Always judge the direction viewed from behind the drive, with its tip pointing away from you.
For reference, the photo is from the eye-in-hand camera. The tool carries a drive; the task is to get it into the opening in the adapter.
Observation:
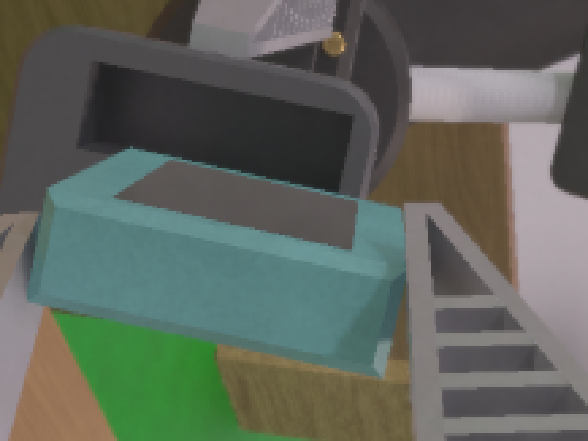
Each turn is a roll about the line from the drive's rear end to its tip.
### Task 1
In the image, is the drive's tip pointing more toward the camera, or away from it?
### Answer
away
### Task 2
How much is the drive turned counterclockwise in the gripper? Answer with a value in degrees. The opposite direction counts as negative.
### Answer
-14
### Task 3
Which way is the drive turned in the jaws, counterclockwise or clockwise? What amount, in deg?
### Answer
clockwise, 14°
